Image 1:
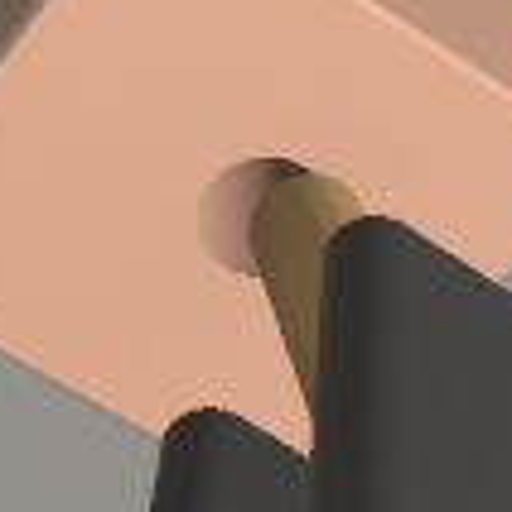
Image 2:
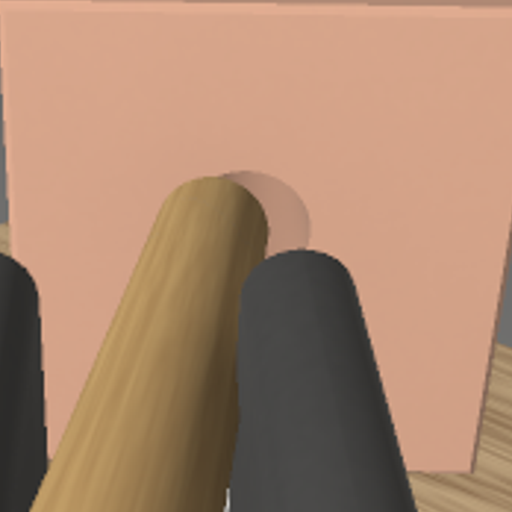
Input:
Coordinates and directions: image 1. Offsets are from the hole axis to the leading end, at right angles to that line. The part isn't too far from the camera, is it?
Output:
No, it isn't.
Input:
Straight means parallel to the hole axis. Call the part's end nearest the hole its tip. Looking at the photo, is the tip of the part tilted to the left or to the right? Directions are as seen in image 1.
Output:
To the left.
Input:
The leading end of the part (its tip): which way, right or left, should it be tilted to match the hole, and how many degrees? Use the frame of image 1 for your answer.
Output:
Right, 9°
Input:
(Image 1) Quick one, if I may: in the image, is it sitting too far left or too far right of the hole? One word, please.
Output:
right
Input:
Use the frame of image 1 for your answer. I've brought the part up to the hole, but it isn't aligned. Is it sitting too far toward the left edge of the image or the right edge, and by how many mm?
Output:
The right edge, 3 mm
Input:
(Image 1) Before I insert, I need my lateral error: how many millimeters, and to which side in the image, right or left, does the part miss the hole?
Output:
3 mm, right
